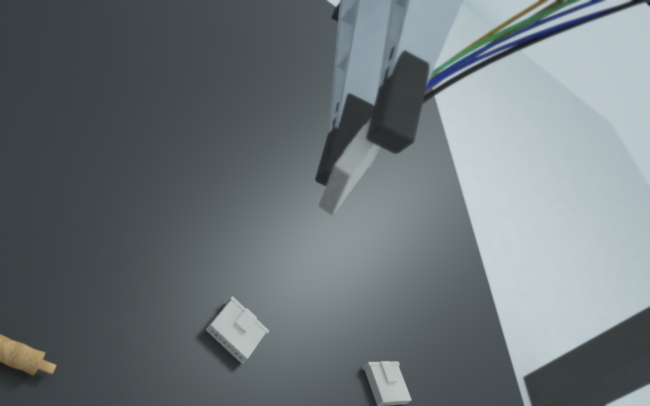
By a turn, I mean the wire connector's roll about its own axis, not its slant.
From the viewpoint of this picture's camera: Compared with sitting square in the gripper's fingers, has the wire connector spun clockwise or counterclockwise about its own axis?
Counterclockwise
